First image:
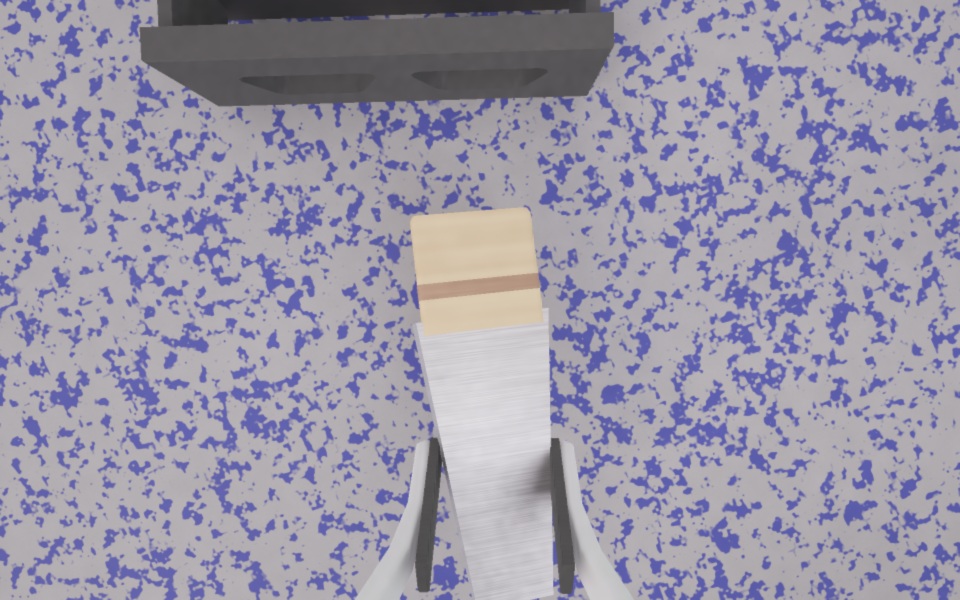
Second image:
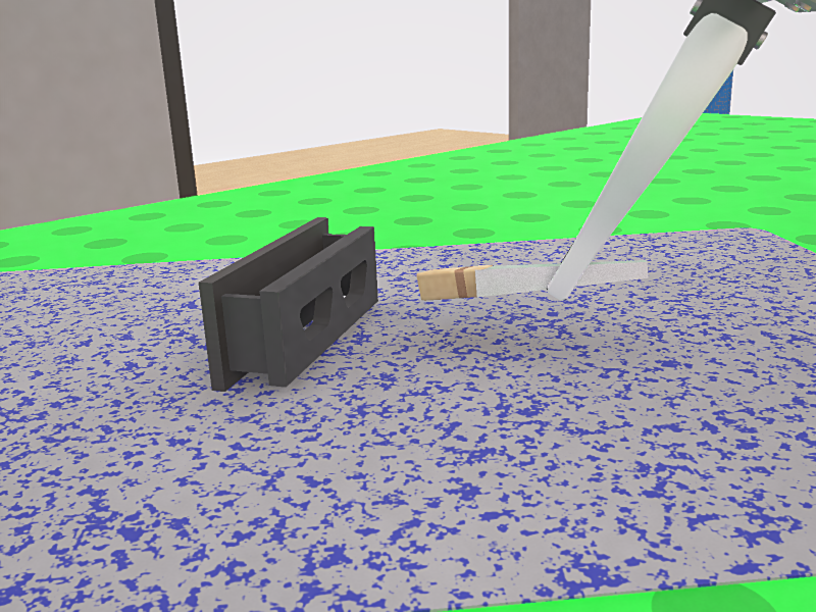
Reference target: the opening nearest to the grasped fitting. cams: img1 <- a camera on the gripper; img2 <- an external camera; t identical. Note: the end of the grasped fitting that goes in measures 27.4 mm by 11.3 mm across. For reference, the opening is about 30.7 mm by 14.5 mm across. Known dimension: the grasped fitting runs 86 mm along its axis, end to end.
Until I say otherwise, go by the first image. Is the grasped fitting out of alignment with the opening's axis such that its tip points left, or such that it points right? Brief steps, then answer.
Tip at (467,216)
50 mm back along its center line: (493,434)
If it were straight, that would be at (471,431)
The difference has a component of 21.1 px right
At about 4.36 px/mm, that's 21.1 / 4.36 = 4.8 mm
Its back end leans asin(4.8 / 50) = 6° that way, so its tip points left
=> left
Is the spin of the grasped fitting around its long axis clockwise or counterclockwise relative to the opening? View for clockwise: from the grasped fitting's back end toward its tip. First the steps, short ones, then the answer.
Across its tip, its midline runs from (411,220) to (520,212)
Matched to the opening, that would run from (412,223) to (522,209)
So it's rolled about 13° clockwise
=> clockwise
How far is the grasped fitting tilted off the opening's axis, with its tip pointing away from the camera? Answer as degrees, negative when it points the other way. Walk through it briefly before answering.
If it were straight, the grasped fitting would be seen about 85° from end-on
It's seen about 79° from end-on
Its back end leans 85 - 79 = 6° closer to the camera, so its tip points farther from the camera
=> 6
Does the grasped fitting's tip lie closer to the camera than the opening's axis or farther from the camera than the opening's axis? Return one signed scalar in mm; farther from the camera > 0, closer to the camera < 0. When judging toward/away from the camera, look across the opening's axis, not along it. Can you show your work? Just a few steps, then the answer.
The first image: tip at (467,216), opening at (480,80)
The second image: tip at (424,285), opening at (354,284)
Let g be the gap along the axis, d the offset away from the first image's camera, and s the offset to the right in the first image
s ≈ -3.7 mm
In the first image it looks 29.4 mm out along the axis: 0.96 g + 0.29 d = 29.4
In the second image it looks -1.4 mm across the axis (down is positive): 0.96 d - 0.28 s = -1.4
Solving: g = 31.4 mm, d = -2.5 mm
=> -2.5
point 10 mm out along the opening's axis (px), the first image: (481,123)
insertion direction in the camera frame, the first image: [-0.02, -1.00, -0.05]
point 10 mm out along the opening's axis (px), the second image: (377,286)
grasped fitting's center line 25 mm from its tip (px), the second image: (486,280)
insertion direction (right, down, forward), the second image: [-0.95, -0.06, 0.29]
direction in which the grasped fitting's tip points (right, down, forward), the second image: [-0.97, 0.07, 0.23]
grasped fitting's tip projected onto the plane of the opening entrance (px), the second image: (351,281)
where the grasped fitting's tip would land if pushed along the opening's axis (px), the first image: (463,76)
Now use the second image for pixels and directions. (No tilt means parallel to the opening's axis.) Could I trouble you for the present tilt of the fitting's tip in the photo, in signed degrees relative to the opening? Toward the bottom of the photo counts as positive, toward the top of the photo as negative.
+7°
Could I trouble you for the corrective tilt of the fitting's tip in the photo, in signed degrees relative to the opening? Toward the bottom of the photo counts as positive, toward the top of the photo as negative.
-7°
